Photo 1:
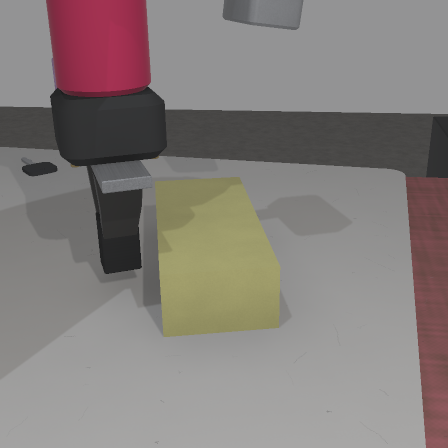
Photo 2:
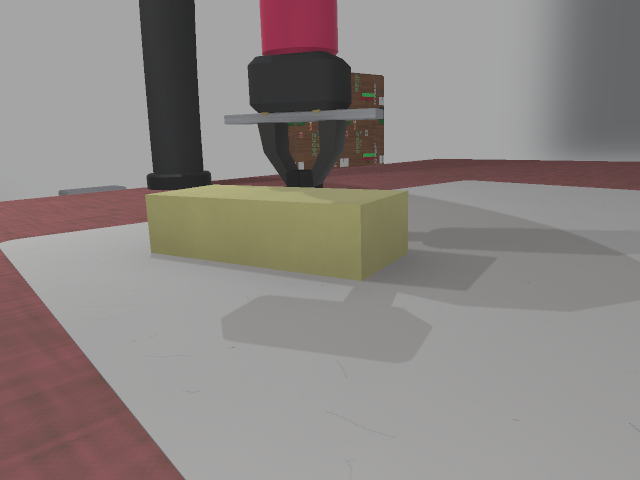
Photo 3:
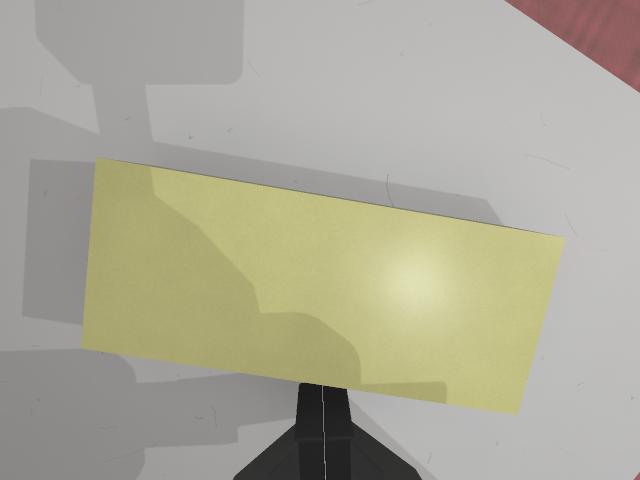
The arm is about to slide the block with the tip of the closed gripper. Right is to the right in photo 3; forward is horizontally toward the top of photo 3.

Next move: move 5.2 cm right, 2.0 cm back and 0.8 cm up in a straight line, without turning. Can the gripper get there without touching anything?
Yes.
